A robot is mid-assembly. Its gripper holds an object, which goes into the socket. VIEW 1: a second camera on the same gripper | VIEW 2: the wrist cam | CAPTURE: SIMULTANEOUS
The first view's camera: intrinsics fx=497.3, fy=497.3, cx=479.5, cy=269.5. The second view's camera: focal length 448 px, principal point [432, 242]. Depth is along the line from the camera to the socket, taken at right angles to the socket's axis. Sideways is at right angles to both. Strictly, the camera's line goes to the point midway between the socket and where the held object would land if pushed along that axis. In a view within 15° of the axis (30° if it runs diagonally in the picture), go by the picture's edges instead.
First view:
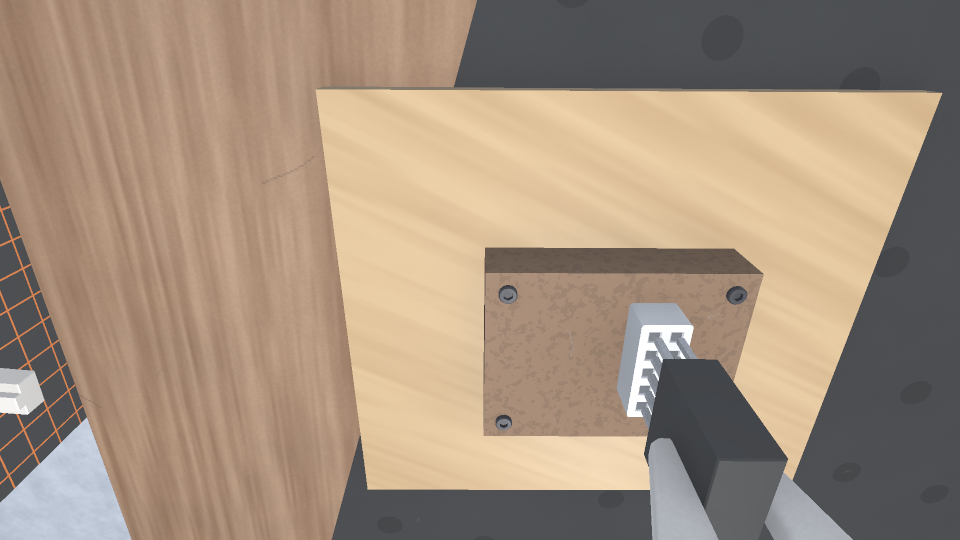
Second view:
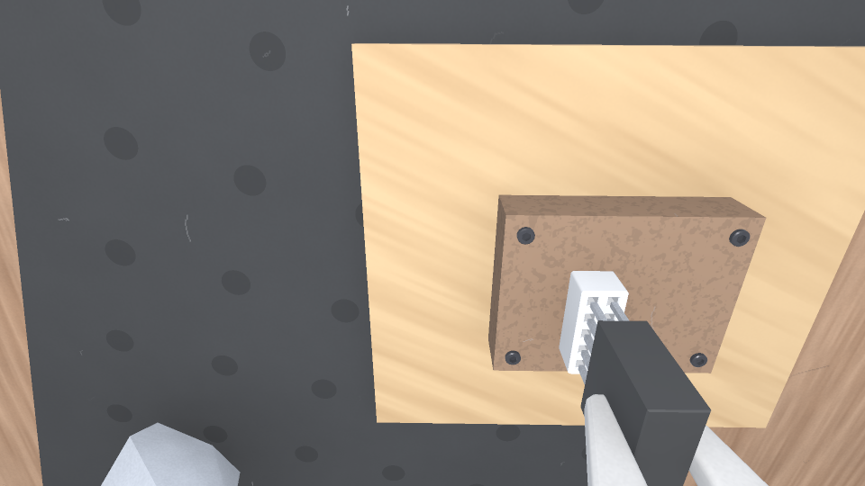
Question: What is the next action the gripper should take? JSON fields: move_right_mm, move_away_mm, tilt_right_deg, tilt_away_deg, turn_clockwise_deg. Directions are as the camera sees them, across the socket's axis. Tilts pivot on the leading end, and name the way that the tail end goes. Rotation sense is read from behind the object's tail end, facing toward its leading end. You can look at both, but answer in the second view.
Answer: {"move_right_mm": 0.3, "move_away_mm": 0.2, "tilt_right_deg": 0, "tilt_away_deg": 0, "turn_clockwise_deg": 0}
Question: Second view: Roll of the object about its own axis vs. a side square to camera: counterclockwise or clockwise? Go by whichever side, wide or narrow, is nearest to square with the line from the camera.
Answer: Clockwise
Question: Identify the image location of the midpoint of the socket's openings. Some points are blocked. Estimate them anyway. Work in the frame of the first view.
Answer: [658, 373]
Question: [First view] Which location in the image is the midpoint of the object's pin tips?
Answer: [661, 376]
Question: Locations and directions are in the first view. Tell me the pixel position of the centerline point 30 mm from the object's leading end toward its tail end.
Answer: [715, 479]
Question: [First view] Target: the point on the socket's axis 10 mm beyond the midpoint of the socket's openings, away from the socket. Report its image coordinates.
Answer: [673, 401]
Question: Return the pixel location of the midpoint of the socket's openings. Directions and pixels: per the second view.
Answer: [596, 334]
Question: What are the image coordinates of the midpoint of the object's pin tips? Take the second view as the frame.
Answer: [596, 336]
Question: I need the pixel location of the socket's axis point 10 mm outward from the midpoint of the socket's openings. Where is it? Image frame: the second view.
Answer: [609, 359]
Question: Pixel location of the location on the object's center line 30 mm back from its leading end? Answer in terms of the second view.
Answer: [644, 429]
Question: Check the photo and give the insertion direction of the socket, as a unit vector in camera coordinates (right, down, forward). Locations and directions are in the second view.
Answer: [0.01, -0.43, 0.90]
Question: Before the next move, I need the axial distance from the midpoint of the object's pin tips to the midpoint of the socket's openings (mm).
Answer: 1 mm
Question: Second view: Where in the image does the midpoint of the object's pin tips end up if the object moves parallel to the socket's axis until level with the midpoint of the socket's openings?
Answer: [595, 334]
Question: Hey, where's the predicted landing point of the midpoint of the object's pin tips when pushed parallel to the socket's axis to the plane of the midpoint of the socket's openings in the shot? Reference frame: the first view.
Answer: [660, 373]
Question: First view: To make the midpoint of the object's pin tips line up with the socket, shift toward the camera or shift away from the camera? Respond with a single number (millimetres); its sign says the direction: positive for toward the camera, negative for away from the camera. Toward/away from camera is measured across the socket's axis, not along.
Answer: 0
